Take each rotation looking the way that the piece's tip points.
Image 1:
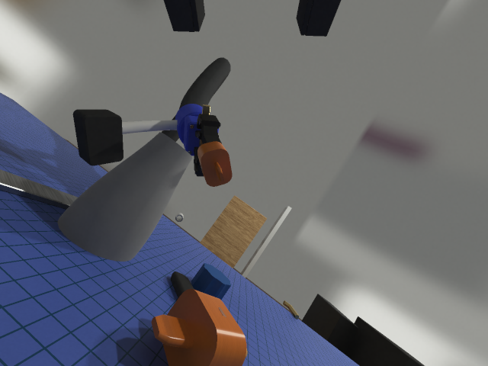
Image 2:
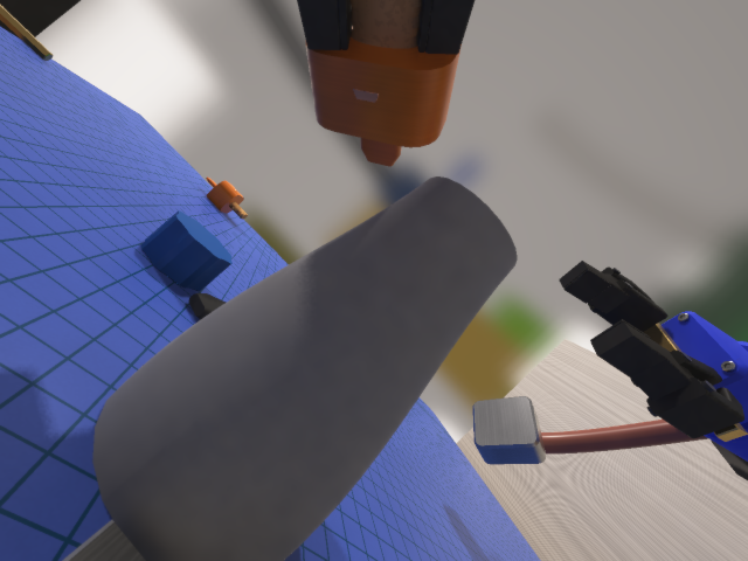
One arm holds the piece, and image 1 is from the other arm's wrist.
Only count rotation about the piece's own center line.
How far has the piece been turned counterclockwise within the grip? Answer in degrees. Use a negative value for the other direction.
-18
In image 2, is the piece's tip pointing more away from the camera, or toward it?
away
